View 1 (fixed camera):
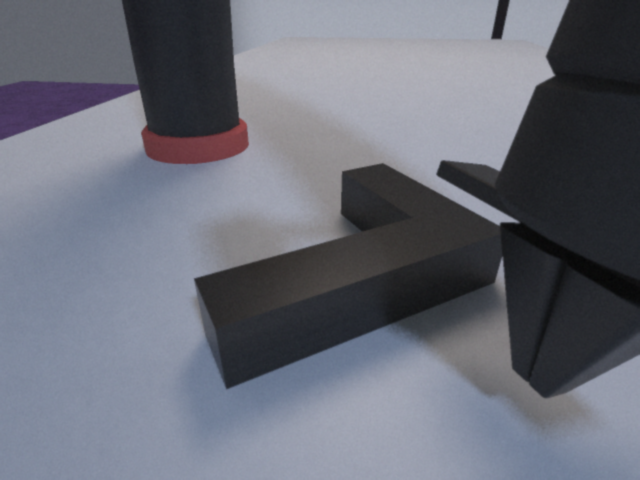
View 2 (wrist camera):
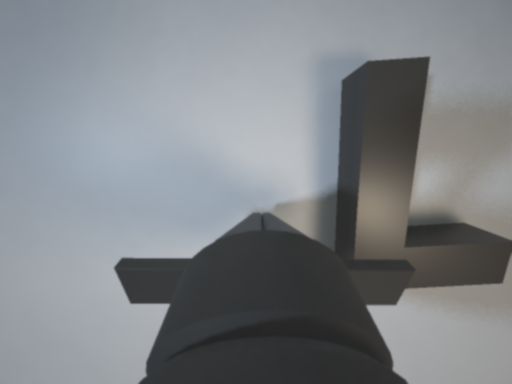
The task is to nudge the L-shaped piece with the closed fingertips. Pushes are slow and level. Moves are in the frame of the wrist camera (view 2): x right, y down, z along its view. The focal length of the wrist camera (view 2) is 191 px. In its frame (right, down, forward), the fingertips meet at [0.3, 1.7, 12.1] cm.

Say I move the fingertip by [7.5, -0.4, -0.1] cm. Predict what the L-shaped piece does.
It slides along with almost no turn.
